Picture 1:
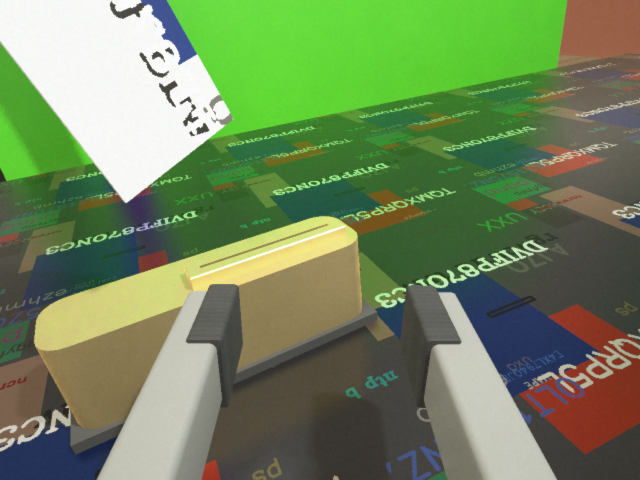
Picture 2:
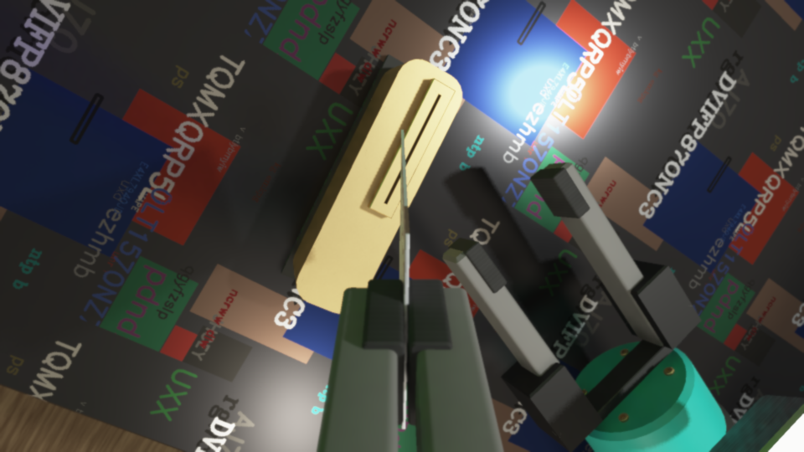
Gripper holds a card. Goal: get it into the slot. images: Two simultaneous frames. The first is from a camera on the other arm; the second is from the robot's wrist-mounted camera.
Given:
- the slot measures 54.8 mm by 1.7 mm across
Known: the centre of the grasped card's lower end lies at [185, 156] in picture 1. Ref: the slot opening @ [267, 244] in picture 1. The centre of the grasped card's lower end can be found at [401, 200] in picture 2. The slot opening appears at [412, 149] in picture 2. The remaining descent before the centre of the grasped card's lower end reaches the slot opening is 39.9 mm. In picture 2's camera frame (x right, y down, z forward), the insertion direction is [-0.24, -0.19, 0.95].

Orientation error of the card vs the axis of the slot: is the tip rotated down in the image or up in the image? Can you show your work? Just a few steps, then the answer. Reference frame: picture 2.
Tip at [401, 200]
50 mm back along its center line: [403, 264]
If it were straight, that would be at [443, 225]
The difference has a component of 38.4 px down in the image
At about 3.37 px/mm, that's 38.4 / 3.37 = 11.4 mm
Its rear end leans asin(11.4 / 50) = 13° that way, so its tip points up in the image
Answer: Up
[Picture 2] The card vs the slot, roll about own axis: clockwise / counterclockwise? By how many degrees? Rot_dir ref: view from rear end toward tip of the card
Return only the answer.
Counterclockwise, 29°
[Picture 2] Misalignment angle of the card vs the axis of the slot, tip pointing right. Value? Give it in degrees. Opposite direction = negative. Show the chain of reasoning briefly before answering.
Tip at [401, 200]
50 mm back along its center line: [403, 264]
If it were straight, that would be at [443, 225]
The difference has a component of 37.8 px left
At about 3.34 px/mm, that's 37.8 / 3.34 = 11.3 mm
Its rear end leans asin(11.3 / 50) = 13° that way, so its tip points right
Answer: +13
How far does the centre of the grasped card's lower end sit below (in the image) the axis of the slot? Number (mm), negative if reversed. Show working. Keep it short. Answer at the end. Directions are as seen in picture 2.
Tip at [401, 200], slot at [412, 149]
Gap along the axis ≈ 39.9 mm
Pushed straight in, it lands at [379, 187]
Its miss has a component of 36.7 px down in the image
Scale that way ≈ 2.22 px/mm
Offset = 36.7 / 2.22 = 16.5 mm
Answer: +16.5
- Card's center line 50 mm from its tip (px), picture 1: [87, 7]
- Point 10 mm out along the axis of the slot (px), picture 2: [418, 150]
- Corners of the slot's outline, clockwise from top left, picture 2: [437, 94], [441, 96], [387, 203], [384, 201]
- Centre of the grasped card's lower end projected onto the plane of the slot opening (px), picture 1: [210, 255]
